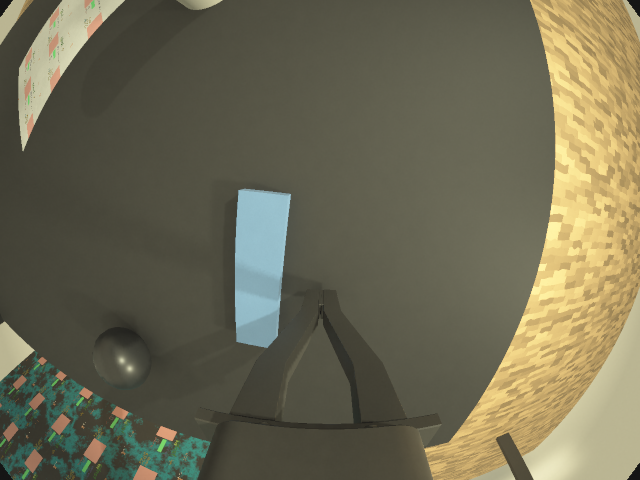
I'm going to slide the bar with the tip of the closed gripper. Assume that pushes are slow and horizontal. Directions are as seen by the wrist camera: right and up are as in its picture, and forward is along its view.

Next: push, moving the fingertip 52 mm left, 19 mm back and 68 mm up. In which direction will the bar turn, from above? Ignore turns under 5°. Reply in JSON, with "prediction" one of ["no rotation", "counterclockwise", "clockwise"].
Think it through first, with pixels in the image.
The push goes from (321, 296) to (243, 199).
In the image, it goes mostly up.
The center of mass is at (258, 276).
The push's line passes right of the center of mass.
Pushing up, right of the center of mass, turns it counterclockwise.
Answer: {"prediction": "counterclockwise"}
